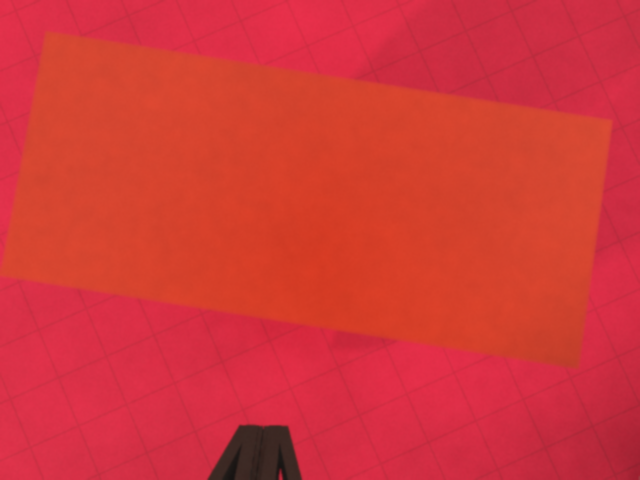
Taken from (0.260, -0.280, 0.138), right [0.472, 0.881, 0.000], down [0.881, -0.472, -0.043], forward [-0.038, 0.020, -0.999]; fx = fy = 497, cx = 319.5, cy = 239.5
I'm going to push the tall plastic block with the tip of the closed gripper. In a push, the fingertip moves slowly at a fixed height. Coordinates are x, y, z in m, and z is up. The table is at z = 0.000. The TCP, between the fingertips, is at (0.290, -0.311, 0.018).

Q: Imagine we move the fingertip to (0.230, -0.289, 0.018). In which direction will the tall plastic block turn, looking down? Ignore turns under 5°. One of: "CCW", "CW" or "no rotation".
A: CW
